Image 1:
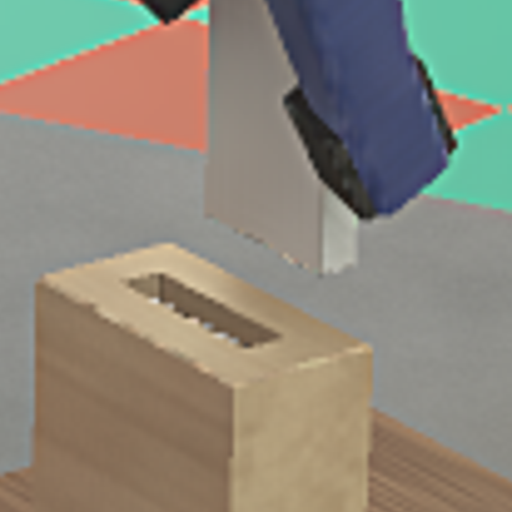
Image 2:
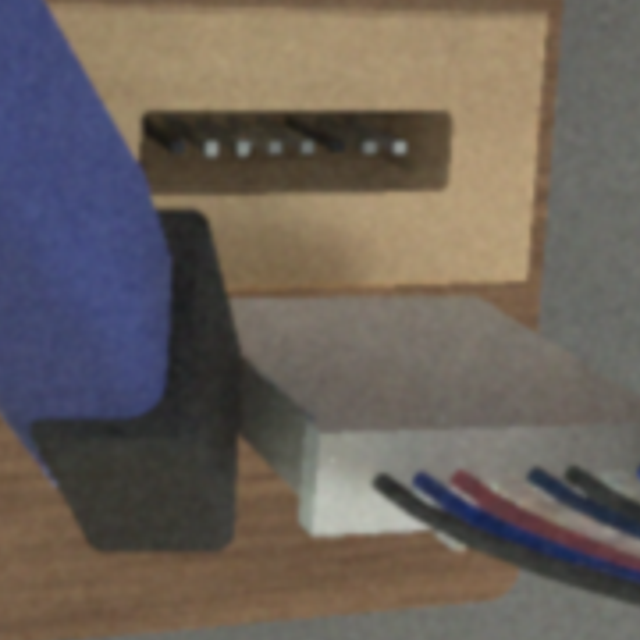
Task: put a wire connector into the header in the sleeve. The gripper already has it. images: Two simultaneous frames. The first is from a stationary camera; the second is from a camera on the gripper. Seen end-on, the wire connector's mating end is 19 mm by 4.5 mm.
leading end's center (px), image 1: (277, 240)
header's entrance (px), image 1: (201, 309)
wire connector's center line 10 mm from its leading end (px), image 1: (281, 145)
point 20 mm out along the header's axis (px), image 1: (207, 117)
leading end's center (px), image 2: (329, 333)
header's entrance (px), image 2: (299, 152)
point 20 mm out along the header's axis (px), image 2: (424, 224)
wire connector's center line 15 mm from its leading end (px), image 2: (424, 406)
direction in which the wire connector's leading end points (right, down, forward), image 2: [-0.39, -0.28, 0.88]
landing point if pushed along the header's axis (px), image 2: (302, 313)
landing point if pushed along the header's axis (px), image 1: (276, 285)
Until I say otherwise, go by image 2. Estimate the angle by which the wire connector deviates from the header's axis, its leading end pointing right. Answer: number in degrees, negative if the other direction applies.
0
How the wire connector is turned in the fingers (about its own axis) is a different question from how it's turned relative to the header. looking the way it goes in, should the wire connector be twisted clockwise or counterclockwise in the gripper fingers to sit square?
counterclockwise
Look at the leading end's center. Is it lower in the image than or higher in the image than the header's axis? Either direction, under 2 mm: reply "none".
lower
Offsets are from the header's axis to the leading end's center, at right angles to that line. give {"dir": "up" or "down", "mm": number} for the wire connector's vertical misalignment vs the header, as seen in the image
{"dir": "down", "mm": 9.9}
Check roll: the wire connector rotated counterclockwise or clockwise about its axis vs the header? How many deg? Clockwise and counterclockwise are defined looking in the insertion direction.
clockwise, 2°
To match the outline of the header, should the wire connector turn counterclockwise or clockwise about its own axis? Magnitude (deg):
counterclockwise, 2°
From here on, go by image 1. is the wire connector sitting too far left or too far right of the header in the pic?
too far right
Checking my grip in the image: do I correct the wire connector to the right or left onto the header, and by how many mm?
Left, 7.2 mm
